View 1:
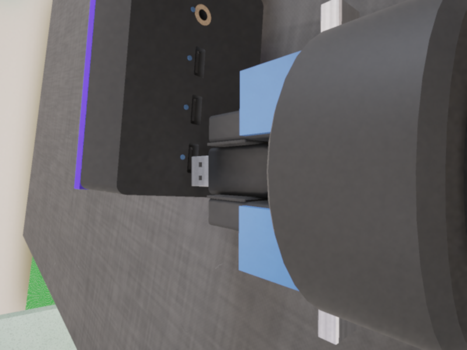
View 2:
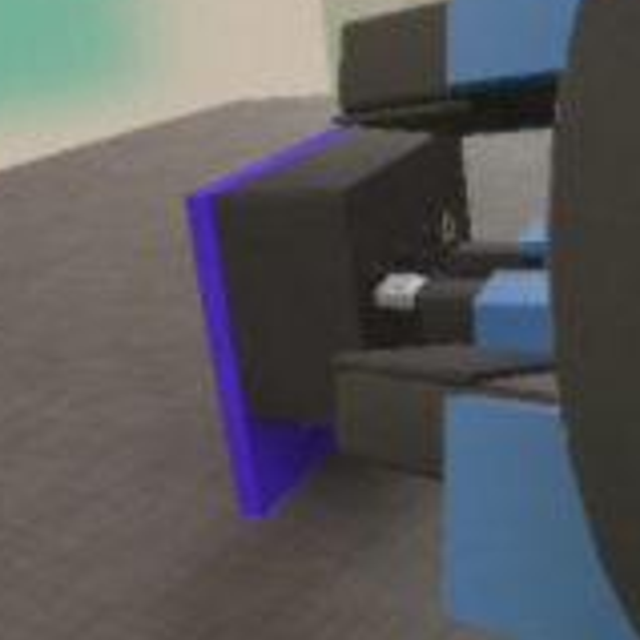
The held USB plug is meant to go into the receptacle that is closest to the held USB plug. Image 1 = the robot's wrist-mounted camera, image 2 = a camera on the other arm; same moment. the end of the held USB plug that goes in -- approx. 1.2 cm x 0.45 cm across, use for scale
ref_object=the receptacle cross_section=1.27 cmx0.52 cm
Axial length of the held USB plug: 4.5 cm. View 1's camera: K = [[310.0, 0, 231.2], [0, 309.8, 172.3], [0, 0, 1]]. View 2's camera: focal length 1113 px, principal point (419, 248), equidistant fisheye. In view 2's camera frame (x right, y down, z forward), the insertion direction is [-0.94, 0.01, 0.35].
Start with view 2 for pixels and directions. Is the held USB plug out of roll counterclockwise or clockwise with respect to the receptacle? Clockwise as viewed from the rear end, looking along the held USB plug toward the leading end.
Counterclockwise
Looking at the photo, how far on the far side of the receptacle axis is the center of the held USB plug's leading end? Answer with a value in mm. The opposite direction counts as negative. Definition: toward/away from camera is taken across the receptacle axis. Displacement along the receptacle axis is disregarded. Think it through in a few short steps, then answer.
View 2: leading end at (383, 290), receptacle at (378, 287)
View 1: leading end at (195, 171), receptacle at (193, 158)
Let g be the gap along the axis, d the offset away from view 2's camera, and s the offset downward in view 2
s ≈ 0.9 mm
In view 2 it looks 1.3 mm out along the axis: 0.92 g + 0.39 d = 1.3
In view 1 it looks 5.4 mm across the axis (down is positive): -0.89 d + 0.45 s = 5.4
Solving: g = 3.8 mm, d = -5.6 mm
So: -5.6
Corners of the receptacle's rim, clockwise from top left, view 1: (189, 142), (199, 144), (197, 173), (187, 172)
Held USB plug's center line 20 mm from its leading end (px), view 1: (230, 170)
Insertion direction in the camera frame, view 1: [-0.67, -0.01, 0.74]
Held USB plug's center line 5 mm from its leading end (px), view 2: (400, 291)
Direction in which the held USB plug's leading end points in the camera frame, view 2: [-0.95, -0.05, 0.32]
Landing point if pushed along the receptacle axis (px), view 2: (371, 290)
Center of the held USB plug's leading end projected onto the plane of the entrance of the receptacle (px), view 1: (190, 171)
